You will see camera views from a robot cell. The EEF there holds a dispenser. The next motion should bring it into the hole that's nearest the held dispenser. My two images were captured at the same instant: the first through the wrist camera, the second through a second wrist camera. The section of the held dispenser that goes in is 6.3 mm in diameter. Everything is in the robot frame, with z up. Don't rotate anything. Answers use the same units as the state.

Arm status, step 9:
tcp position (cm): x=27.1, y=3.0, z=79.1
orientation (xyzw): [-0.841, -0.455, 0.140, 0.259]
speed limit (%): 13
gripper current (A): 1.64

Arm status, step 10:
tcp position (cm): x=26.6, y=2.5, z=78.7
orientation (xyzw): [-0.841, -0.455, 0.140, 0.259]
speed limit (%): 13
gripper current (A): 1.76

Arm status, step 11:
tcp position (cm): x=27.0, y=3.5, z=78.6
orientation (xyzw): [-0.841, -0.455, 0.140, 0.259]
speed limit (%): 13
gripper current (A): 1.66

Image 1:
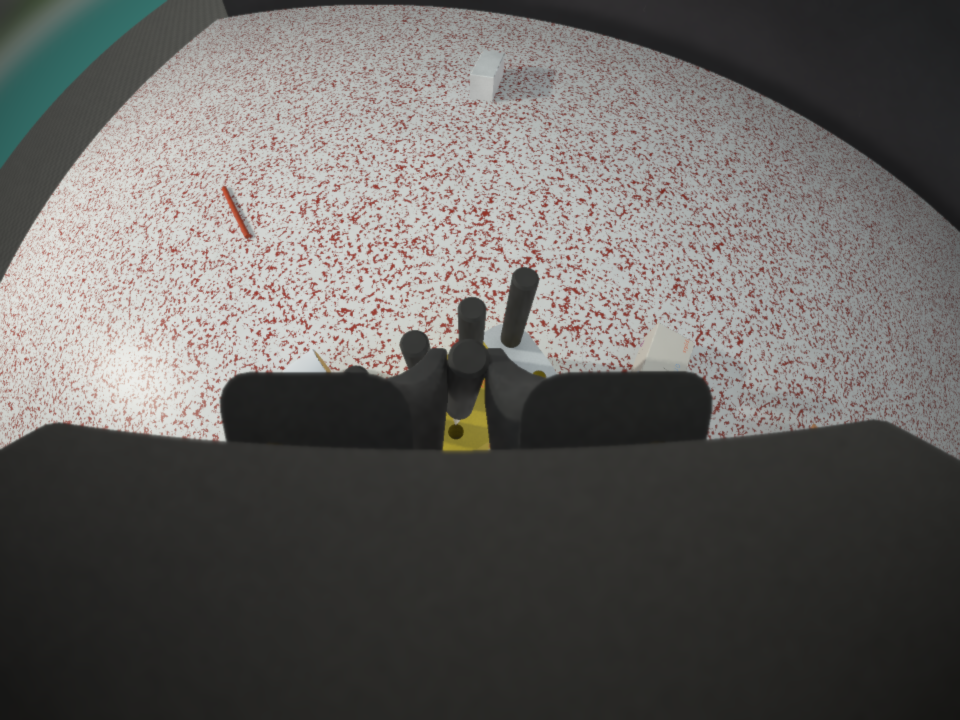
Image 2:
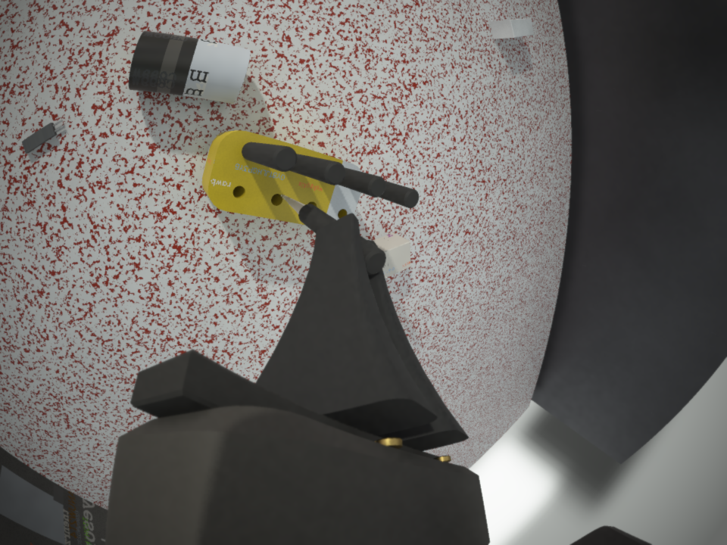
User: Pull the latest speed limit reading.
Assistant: 13%
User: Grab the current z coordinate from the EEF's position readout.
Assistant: 78.6
